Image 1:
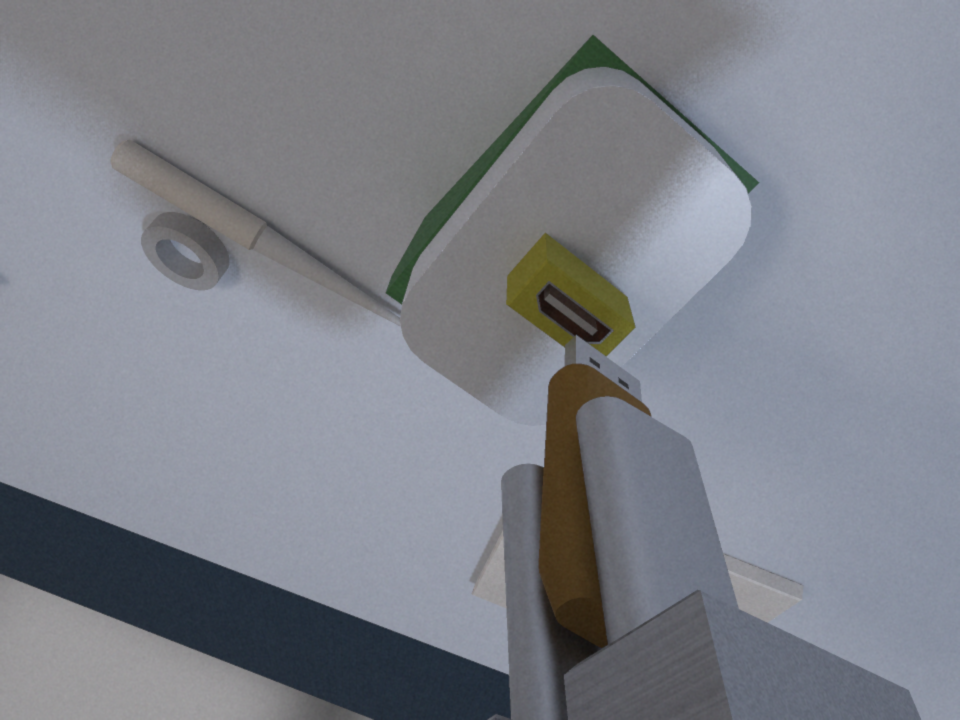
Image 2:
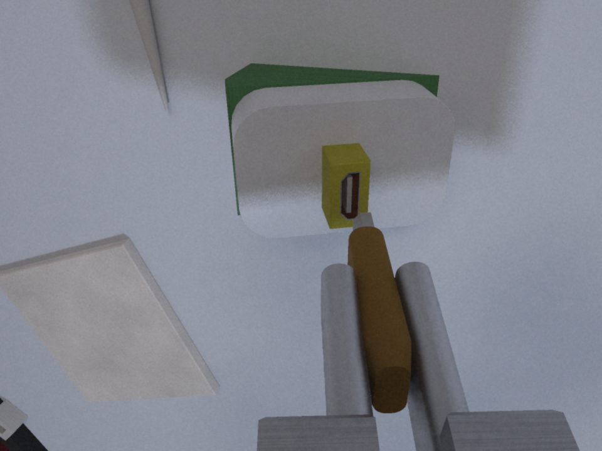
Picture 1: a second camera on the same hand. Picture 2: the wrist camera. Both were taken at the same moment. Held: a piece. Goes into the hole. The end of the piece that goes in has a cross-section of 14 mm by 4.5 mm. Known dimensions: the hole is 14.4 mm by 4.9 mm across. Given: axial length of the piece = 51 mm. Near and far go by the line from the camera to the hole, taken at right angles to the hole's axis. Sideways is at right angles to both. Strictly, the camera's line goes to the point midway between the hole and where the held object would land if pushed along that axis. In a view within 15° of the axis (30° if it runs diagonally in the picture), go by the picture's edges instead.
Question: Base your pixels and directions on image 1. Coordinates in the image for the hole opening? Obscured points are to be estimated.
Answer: (571, 316)

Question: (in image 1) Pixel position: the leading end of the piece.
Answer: (599, 365)

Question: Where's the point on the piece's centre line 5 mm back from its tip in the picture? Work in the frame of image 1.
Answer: (599, 384)

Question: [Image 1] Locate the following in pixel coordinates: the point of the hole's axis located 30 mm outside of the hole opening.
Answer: (582, 408)

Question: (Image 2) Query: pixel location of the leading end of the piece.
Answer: (360, 234)

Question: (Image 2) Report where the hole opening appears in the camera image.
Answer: (349, 196)

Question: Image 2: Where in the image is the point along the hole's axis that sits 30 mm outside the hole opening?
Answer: (379, 256)

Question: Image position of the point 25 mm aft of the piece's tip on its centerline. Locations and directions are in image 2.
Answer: (373, 297)

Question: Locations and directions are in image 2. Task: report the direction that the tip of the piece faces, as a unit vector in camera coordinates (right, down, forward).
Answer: [-0.02, -0.55, 0.84]

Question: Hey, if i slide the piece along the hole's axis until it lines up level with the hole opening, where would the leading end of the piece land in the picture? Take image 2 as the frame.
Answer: (350, 212)

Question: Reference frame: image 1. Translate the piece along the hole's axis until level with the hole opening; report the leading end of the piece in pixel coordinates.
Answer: (593, 331)

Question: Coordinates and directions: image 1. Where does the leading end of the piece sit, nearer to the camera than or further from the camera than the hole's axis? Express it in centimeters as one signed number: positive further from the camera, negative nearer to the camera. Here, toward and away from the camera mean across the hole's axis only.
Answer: 0.4

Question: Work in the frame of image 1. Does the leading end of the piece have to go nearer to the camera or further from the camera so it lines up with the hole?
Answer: Nearer

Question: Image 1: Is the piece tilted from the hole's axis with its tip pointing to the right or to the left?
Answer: Right

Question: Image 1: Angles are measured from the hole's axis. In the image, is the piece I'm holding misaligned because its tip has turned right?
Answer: Yes

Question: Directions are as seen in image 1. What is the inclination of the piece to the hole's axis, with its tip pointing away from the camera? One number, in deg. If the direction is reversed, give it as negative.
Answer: -6.6

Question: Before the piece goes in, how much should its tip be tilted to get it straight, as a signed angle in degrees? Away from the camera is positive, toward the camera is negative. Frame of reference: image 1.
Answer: +6.6°
